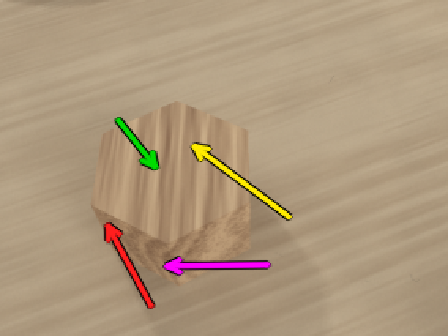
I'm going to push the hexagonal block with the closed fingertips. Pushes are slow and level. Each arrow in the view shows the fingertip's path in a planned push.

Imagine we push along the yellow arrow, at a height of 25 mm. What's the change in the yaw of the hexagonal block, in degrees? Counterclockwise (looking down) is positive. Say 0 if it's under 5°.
23
